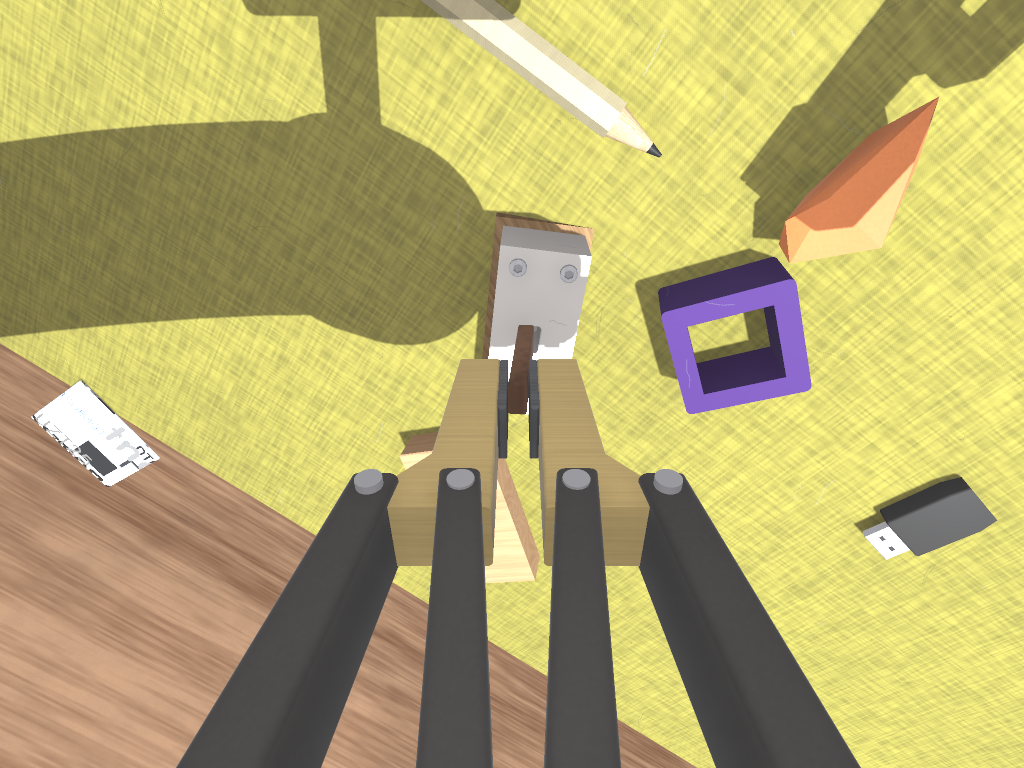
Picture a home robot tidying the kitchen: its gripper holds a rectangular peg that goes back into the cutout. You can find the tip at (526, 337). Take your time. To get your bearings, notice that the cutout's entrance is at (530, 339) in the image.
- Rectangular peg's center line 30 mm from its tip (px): (518, 392)
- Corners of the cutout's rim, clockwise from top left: (523, 325), (541, 327), (537, 354), (519, 352)
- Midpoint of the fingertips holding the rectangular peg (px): (518, 383)
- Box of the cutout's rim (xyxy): [519, 325, 541, 354]
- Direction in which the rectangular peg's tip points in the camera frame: [0.07, -0.51, 0.86]
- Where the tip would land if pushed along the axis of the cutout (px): (526, 331)
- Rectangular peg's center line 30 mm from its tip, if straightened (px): (525, 392)

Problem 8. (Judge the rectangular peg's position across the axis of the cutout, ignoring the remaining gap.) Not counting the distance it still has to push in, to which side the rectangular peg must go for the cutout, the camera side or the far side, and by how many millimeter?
To the far side, 2.8 mm.

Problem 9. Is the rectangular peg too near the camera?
Yes

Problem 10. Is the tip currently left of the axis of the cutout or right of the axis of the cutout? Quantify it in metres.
Left, 0.0013 m

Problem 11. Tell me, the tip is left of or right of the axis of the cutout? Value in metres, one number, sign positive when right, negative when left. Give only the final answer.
-0.0013

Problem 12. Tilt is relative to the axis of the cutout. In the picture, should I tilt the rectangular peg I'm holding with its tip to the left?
Yes

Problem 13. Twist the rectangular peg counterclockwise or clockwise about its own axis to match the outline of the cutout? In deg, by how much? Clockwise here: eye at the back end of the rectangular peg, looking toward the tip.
Clockwise, 7°

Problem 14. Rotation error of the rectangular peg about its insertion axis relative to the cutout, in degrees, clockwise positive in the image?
-7
